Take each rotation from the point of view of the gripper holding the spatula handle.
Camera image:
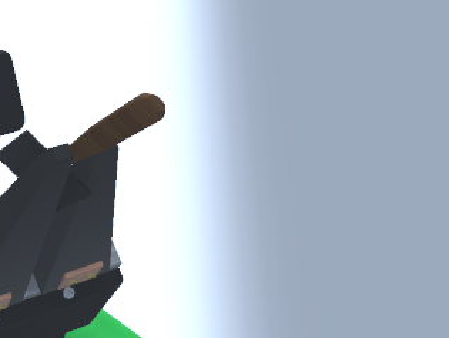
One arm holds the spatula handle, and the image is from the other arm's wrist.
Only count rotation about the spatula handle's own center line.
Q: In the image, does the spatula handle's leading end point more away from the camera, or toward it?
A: toward

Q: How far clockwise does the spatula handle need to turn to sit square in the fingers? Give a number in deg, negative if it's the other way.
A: -29.7
